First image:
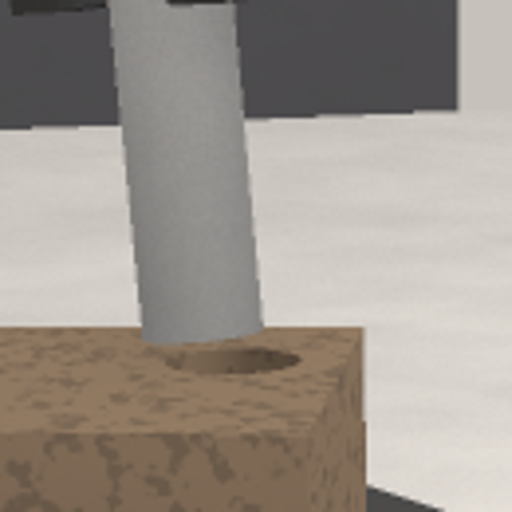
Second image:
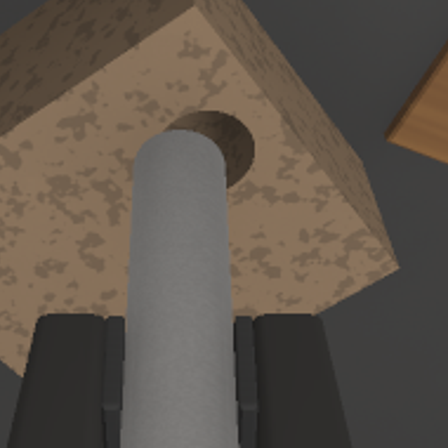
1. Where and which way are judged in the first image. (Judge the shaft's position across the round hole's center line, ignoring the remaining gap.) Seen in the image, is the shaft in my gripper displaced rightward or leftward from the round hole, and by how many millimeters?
Leftward, 3.5 mm

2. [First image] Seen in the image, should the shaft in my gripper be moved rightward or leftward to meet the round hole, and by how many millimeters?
Rightward, 3.5 mm

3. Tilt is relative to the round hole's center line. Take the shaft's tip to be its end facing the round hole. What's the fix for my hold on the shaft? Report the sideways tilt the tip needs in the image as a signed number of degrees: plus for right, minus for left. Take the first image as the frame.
-4°

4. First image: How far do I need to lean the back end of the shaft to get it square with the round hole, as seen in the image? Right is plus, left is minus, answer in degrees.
4°

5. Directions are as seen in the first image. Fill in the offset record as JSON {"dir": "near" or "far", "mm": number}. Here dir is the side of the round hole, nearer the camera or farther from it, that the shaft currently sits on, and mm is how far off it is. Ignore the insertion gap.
{"dir": "far", "mm": 2.6}

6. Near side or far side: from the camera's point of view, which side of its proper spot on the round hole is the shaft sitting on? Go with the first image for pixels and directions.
Far side

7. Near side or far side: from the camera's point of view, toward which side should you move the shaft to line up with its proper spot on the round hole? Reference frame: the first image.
Near side

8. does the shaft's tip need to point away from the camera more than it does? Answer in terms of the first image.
yes
